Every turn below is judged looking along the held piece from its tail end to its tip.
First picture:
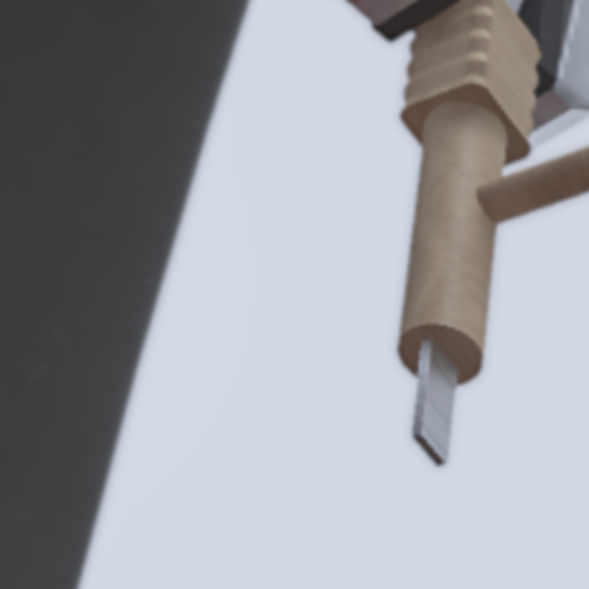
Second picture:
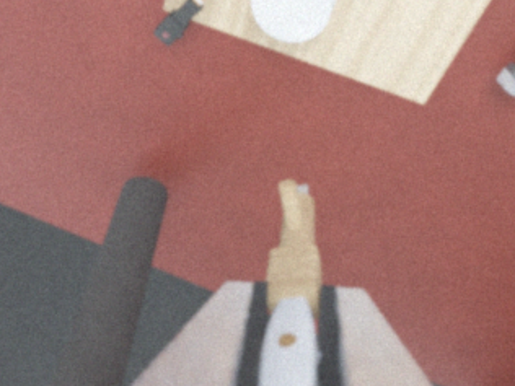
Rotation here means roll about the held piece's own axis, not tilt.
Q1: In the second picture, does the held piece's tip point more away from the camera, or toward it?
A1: away
